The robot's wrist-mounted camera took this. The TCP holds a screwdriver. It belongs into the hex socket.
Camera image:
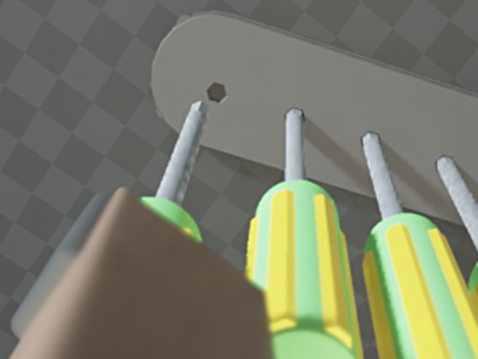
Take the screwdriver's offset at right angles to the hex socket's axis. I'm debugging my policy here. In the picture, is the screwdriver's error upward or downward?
Upward

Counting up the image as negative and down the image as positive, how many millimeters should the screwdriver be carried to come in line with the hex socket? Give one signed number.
+1 mm

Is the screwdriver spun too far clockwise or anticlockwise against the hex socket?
clockwise

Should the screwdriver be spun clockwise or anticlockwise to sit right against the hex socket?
anticlockwise

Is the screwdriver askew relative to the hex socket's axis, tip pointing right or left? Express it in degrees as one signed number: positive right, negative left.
0

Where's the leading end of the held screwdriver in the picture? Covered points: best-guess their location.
[200, 109]

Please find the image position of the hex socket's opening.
[217, 93]

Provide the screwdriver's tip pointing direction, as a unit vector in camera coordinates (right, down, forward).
[0.00, -0.48, 0.88]

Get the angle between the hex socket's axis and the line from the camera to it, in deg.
11°

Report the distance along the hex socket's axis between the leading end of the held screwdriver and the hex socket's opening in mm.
Can't tell exactly when looking along the axis: probably 16 to 42 mm. A look from the side would settle it.

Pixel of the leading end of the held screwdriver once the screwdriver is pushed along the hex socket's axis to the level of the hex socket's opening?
[207, 90]

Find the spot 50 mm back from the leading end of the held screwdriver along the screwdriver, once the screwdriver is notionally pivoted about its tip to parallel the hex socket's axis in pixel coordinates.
[177, 171]
